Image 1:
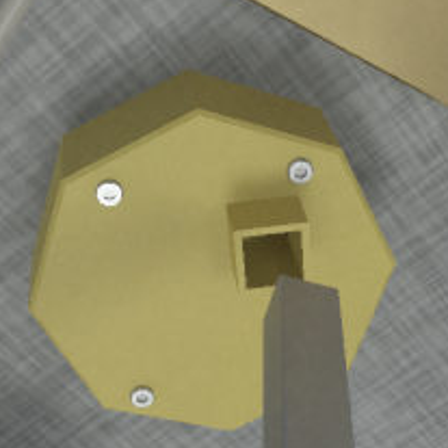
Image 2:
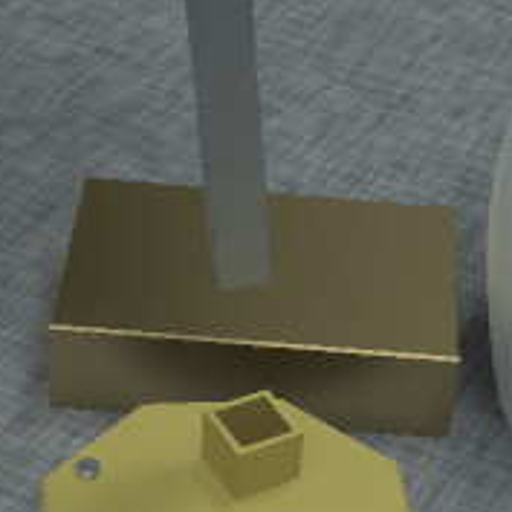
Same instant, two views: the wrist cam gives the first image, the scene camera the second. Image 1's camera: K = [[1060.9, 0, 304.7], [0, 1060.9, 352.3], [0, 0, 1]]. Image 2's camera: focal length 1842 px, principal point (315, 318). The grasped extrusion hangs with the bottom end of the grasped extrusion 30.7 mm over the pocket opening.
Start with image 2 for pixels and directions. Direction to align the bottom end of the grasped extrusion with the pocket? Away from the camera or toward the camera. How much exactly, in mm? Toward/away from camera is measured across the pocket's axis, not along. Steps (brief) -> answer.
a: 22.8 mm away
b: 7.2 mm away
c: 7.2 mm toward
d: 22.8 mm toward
Image 2: tip at (241, 267), pocket at (253, 421)
Image 1: tip at (300, 307), pocket at (273, 260)
Let g be the gap along the axis, d the offset away from image 2's camera, and s the offset to the right in image 2
s ≈ -4.1 mm
In image 2 it looks 27.7 mm out along the axis: 0.75 g + 0.66 d + 0.01 s = 27.7
In image 1 it looks 8.4 mm out along the axis: 0.5 g - 0.63 d + 0.59 s = 8.4
Solving: g = 30.7 mm, d = 7.2 mm
=> c
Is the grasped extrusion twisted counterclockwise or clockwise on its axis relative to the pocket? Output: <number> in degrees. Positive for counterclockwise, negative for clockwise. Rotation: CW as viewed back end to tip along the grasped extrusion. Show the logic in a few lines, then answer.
Across its tip, its midline runs from (214, 272) to (268, 263)
Matched to the pocket, that would run from (217, 278) to (265, 257)
So it's rolled about 20° clockwise
=> -20
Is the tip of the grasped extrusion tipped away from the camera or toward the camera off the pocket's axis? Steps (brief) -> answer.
If it were straight, the grasped extrusion would be seen about 53° from end-on
It's seen about 47° from end-on
Its back end leans 53 - 47 = 6° toward the camera, so its tip points away from the camera
=> away
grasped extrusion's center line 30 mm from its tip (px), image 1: (306, 429)
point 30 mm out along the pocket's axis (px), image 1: (301, 346)
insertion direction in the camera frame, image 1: [-0.18, -0.55, 0.82]
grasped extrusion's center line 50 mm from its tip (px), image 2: (221, 43)
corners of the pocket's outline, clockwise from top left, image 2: (213, 412), (264, 395), (293, 430), (241, 448)
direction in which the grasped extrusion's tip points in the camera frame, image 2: [0.03, 0.71, 0.70]
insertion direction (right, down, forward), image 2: [-0.07, 0.78, 0.62]
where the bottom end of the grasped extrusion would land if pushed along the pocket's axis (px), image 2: (233, 395)
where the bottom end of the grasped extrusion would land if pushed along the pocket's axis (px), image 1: (271, 221)
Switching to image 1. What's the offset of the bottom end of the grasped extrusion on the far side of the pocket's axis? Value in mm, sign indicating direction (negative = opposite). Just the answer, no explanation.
-7.9
